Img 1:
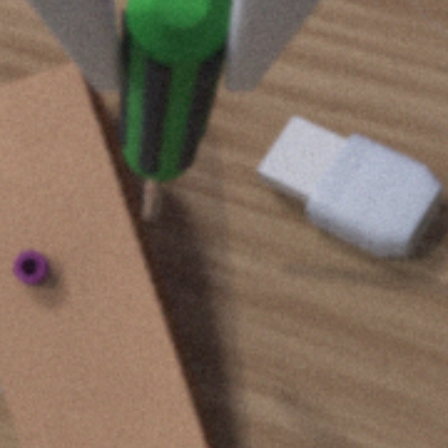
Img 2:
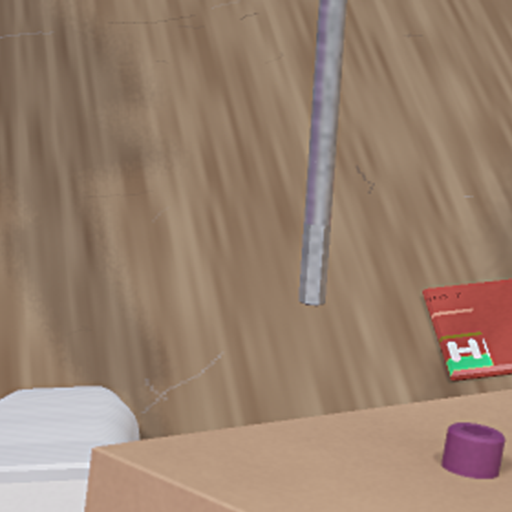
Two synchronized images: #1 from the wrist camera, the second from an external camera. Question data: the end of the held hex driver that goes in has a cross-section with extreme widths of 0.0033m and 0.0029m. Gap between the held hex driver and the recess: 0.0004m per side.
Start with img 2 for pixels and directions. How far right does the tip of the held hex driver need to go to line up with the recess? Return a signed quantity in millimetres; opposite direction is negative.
+22.5
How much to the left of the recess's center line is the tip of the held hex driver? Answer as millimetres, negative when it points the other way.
+22.5
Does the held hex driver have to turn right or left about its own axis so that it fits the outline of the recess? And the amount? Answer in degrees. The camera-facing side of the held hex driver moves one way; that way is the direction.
Hard to tell from this view: probably between 8 deg left and 24 deg right. A closer look or another angle would help.
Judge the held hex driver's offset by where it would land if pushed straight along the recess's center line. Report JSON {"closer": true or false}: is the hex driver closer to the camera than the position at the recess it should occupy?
{"closer": false}
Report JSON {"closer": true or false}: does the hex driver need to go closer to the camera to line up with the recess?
{"closer": true}
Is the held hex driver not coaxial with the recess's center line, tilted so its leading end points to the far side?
No
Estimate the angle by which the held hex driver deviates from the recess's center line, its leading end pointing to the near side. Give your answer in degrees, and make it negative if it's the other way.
+3
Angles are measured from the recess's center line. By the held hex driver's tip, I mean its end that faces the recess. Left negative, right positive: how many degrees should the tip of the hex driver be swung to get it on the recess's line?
-5°
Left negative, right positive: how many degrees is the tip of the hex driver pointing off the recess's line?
5°
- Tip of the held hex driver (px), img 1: [150, 214]
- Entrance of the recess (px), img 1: [29, 266]
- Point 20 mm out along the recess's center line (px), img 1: [14, 256]
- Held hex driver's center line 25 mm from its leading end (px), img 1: [154, 191]
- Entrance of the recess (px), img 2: [477, 430]
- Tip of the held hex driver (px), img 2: [311, 303]
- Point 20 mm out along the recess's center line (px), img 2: [506, 269]
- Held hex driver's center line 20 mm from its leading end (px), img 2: [323, 141]
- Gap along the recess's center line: 8.0 mm
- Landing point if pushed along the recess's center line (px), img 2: [302, 365]
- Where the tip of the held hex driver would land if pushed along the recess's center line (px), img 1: [153, 219]
